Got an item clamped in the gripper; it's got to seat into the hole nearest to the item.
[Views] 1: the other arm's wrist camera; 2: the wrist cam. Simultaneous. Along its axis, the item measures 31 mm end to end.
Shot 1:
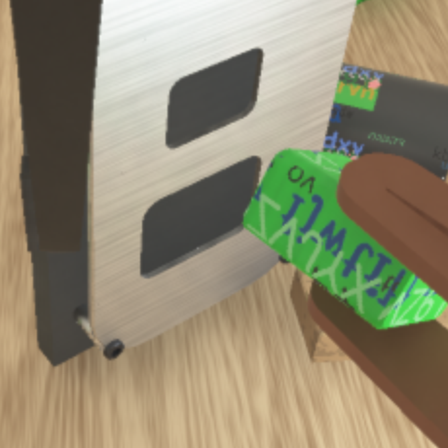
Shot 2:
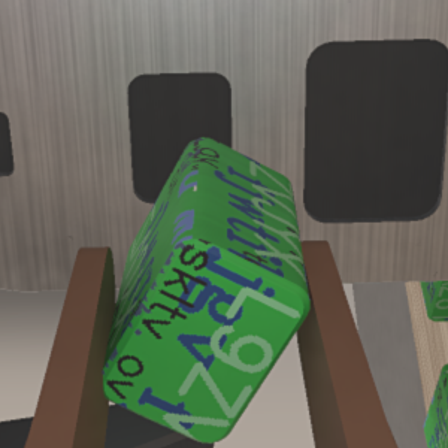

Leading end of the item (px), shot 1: (292, 188)
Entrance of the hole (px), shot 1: (214, 98)
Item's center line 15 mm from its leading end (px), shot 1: (355, 232)
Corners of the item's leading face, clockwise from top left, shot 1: (277, 149), (341, 155), (305, 222), (239, 223)
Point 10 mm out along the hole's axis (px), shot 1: (248, 124)
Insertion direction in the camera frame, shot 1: [-0.56, -0.57, 0.60]
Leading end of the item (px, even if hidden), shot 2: (209, 221)
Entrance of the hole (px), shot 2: (181, 139)
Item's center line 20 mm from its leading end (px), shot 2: (205, 295)
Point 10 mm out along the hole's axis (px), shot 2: (180, 165)
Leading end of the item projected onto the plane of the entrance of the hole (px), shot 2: (207, 148)
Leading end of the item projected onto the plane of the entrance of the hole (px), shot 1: (205, 119)

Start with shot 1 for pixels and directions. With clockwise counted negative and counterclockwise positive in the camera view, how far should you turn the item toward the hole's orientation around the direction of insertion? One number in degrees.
+29°

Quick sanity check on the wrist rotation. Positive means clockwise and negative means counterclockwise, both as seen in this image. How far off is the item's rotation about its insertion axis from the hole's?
29°

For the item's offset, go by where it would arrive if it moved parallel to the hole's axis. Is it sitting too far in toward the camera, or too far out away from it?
Too far out away from it

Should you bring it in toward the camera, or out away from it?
In toward the camera

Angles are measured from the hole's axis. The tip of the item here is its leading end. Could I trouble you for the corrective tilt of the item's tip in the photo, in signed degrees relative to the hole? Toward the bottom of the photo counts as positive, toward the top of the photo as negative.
-4°

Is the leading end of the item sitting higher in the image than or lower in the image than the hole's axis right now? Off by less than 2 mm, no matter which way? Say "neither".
Lower

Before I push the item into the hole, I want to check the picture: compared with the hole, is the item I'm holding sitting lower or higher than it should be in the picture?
lower

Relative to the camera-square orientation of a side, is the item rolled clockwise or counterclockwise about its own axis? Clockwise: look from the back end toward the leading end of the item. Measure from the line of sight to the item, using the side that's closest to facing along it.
Counterclockwise

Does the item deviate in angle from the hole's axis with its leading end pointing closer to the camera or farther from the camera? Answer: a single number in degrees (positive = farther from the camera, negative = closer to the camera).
0

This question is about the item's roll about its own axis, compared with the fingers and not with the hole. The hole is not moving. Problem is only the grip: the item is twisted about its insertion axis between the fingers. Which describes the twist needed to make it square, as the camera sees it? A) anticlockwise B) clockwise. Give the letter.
A

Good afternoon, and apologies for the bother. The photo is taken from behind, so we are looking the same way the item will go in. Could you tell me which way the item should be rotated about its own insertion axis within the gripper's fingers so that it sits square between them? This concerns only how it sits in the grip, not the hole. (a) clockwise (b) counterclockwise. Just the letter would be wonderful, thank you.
b

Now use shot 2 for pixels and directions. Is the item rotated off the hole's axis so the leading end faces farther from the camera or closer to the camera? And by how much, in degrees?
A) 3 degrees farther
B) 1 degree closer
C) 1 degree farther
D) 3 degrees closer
A
